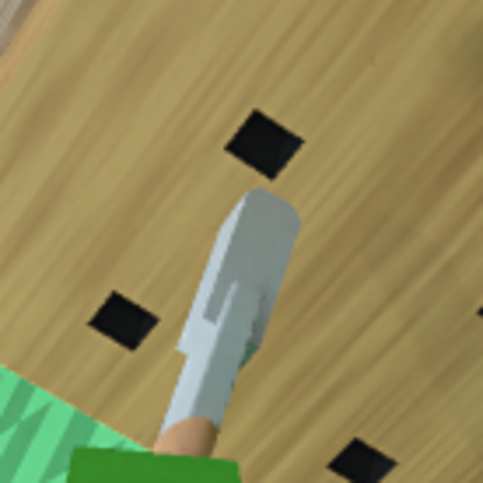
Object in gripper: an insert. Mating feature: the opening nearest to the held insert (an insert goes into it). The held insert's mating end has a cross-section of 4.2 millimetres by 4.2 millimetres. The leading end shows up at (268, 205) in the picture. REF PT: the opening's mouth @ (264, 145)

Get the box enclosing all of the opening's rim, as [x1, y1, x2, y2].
[222, 107, 305, 181]

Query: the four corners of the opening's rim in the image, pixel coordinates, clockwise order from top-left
(255, 107), (305, 141), (272, 181), (222, 149)

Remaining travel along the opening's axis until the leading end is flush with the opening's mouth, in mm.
11 mm

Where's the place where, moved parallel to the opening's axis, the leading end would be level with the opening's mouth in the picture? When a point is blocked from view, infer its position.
(289, 119)

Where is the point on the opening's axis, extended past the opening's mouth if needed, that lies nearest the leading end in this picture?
(240, 231)

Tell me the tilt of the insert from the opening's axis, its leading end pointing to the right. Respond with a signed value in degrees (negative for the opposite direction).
3.7

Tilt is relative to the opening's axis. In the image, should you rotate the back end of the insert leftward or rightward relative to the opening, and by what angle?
Rightward, 3.7°

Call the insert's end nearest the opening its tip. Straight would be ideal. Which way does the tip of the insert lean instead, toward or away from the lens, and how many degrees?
Toward the lens, 14.1°

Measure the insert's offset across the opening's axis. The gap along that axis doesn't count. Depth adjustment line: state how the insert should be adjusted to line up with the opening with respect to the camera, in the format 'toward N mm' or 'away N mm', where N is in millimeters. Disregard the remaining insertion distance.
away 3 mm

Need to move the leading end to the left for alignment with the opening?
yes

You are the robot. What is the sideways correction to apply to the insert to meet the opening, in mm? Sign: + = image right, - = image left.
-1 mm

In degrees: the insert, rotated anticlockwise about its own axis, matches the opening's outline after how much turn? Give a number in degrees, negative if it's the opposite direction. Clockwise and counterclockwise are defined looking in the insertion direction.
-4.6

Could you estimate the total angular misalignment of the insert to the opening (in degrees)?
14.5
